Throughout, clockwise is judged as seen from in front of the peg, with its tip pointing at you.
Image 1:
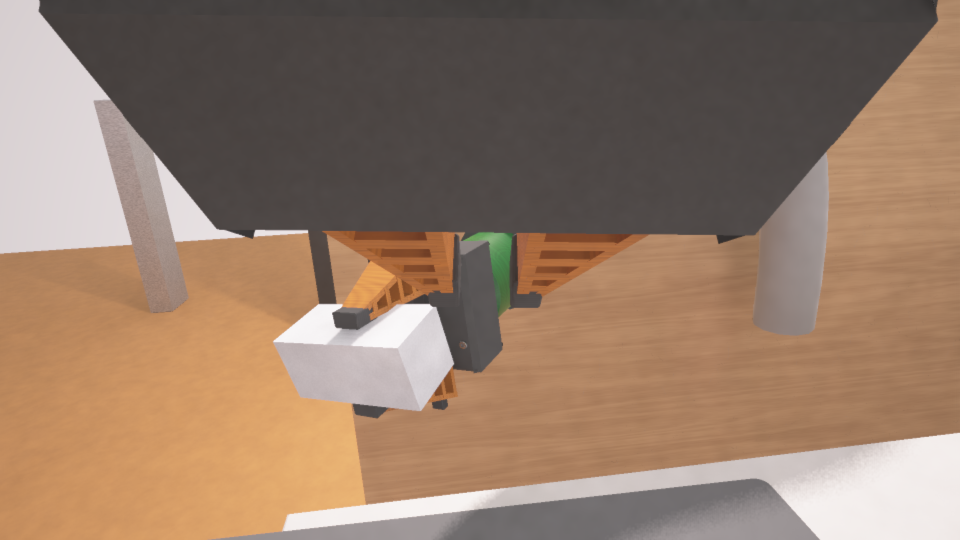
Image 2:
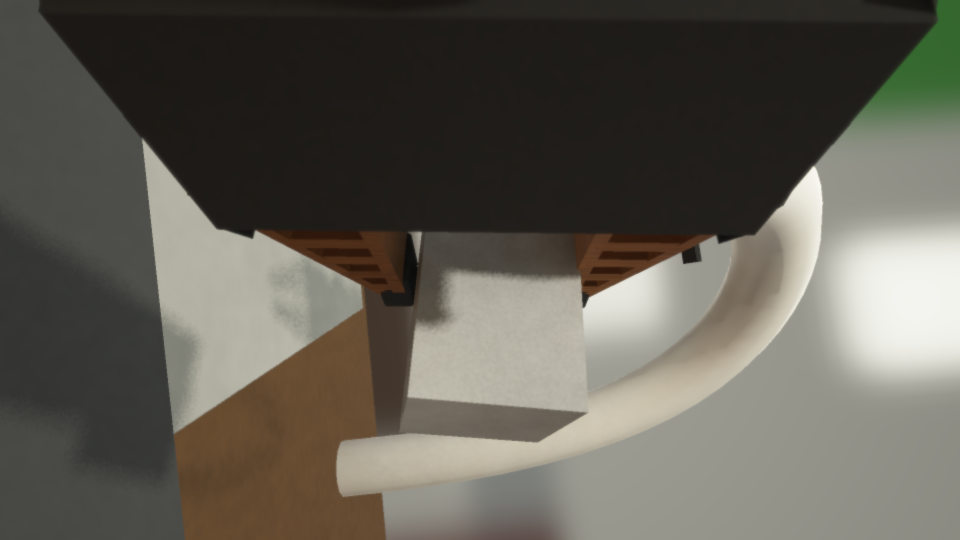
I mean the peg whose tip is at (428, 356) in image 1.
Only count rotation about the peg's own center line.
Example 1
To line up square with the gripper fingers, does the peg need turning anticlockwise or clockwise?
Clockwise
